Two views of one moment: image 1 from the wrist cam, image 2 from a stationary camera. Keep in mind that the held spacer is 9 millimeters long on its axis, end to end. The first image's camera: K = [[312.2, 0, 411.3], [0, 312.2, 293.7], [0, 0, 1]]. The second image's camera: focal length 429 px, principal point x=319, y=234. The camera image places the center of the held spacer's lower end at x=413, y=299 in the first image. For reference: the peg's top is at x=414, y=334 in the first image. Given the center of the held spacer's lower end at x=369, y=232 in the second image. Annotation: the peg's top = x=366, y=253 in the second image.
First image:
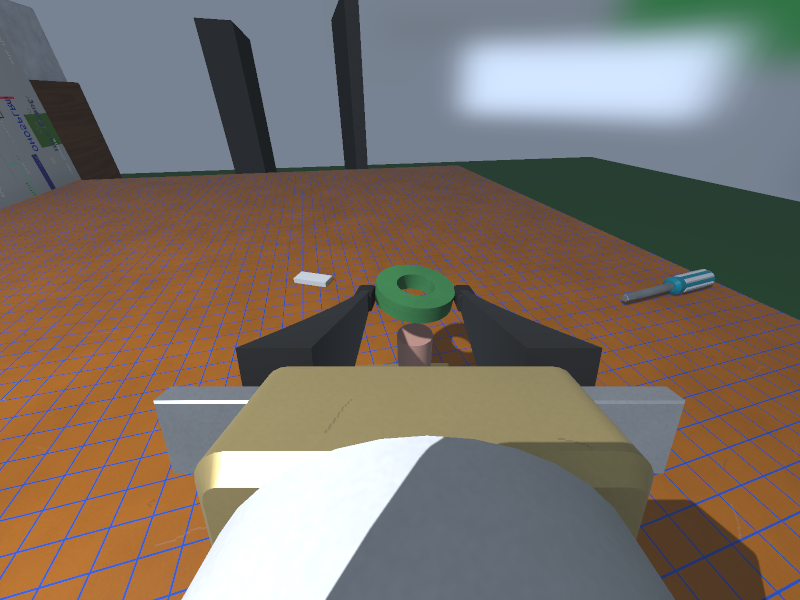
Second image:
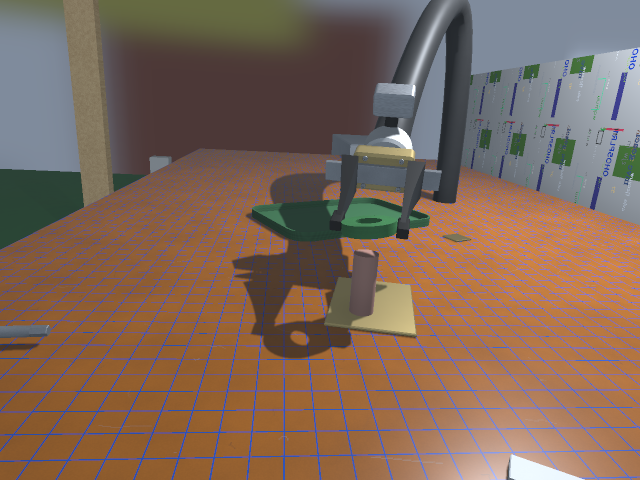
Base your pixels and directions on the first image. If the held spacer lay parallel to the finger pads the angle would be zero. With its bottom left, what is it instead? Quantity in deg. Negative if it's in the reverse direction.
8.1
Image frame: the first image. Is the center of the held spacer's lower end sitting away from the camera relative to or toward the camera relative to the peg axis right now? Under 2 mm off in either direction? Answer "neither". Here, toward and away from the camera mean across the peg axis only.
Away
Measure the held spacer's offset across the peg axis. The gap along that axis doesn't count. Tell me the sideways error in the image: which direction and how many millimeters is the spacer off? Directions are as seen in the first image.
Left, 1 mm
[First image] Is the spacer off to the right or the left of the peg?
It's off to the left.
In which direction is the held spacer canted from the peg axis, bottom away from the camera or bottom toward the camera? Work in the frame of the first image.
Away
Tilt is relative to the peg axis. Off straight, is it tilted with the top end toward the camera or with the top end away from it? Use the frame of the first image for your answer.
Top toward
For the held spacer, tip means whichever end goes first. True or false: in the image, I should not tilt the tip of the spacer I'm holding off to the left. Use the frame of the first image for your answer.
True
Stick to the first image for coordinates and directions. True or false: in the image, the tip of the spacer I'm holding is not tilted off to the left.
False
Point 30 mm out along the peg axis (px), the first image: x=416, y=287
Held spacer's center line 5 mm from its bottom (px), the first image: x=414, y=291
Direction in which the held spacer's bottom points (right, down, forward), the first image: [-0.14, 0.82, 0.55]
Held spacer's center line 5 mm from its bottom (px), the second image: x=368, y=226
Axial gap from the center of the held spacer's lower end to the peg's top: 19 mm
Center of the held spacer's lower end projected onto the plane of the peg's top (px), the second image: x=367, y=256
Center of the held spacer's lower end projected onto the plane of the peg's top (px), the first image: x=412, y=326
